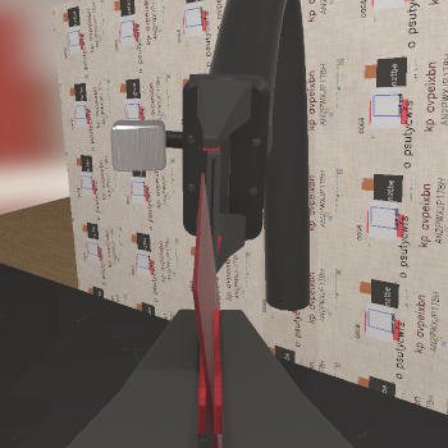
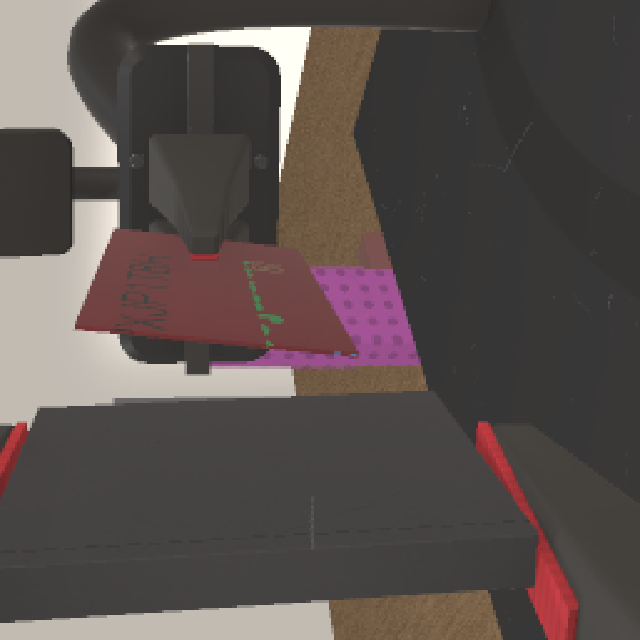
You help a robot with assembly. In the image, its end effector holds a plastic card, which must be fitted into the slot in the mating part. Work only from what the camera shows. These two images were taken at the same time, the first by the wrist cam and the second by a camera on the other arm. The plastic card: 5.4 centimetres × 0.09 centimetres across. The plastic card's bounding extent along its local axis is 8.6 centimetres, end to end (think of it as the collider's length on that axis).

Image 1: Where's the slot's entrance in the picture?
(212, 216)

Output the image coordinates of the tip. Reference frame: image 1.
(210, 238)

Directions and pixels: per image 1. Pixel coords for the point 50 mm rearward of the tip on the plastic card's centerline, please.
(210, 308)

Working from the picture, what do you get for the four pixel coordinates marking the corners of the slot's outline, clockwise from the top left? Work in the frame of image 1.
(211, 160), (215, 160), (212, 268), (209, 268)

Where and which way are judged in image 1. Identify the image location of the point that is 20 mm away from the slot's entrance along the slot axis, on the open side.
(212, 232)

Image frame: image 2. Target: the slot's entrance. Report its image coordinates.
(240, 418)

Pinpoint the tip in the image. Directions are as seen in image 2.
(219, 341)

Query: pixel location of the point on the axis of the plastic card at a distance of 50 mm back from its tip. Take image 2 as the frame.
(210, 272)

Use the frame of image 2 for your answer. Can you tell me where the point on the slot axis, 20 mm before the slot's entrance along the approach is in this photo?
(232, 368)

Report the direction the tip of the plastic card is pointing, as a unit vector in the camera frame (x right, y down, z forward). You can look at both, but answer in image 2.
[0.09, 0.13, -0.99]

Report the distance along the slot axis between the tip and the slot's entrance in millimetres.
31.0 mm

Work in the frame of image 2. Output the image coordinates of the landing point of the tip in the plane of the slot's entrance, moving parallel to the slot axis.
(228, 413)

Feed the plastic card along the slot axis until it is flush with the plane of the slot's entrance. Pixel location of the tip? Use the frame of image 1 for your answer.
(210, 212)

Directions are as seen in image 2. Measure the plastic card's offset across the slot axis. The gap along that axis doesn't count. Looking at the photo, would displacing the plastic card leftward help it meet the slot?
No

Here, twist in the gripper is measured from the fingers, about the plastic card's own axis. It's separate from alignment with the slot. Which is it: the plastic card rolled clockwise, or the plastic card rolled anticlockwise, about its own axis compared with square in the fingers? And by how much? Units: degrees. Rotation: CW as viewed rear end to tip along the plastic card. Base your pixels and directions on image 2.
anticlockwise, 6.6°

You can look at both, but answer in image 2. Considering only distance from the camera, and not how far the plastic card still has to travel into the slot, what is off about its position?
It is too close to the camera

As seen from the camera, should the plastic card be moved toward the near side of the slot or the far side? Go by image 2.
far

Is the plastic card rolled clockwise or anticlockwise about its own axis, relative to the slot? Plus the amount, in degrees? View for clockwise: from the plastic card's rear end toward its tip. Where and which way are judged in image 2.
anticlockwise, 8.1°

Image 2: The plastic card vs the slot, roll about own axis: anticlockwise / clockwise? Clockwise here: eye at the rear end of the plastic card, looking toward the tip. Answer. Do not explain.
anticlockwise

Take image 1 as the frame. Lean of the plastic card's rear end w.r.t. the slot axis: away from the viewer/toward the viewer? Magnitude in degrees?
0.0°
